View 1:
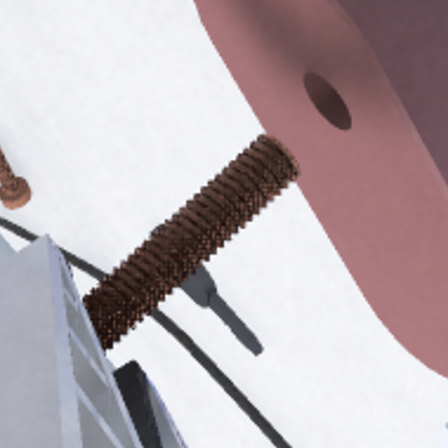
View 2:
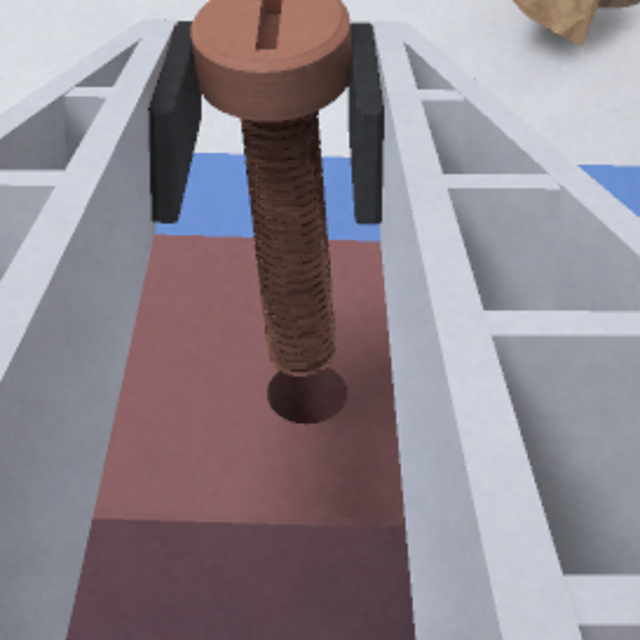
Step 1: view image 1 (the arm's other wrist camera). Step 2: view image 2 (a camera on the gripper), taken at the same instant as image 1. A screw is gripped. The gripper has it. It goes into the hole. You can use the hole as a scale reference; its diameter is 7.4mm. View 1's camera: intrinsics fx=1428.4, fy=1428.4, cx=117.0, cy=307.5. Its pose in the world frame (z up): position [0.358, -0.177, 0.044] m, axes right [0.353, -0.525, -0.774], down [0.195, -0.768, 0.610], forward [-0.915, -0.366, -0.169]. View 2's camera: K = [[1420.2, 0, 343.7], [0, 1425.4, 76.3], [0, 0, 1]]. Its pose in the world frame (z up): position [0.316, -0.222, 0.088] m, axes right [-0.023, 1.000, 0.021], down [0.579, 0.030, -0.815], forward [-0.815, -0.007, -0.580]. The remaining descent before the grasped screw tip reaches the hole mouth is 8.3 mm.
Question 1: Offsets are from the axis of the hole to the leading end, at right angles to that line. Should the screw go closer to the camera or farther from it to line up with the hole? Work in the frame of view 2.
Farther

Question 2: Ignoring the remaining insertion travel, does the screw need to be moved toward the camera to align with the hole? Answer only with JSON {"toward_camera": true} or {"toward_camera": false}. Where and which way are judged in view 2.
{"toward_camera": false}

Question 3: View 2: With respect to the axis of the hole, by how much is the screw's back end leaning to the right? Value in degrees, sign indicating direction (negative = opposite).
-4.0

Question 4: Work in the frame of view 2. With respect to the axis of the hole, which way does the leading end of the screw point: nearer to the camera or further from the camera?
further

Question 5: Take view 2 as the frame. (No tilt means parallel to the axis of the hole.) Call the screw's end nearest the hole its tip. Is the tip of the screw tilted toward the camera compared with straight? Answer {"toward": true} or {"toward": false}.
{"toward": false}
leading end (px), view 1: (280, 154)
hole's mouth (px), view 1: (327, 101)
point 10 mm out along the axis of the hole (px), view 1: (253, 159)
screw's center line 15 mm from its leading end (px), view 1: (172, 253)
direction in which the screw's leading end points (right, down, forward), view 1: [0.73, -0.67, 0.17]
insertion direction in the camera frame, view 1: [0.77, -0.61, 0.17]
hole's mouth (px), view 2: (307, 392)
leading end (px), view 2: (302, 351)
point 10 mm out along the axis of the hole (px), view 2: (307, 313)
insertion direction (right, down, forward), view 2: [-0.02, 0.81, 0.58]
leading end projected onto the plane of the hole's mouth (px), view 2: (301, 417)
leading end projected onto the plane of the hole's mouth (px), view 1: (343, 106)
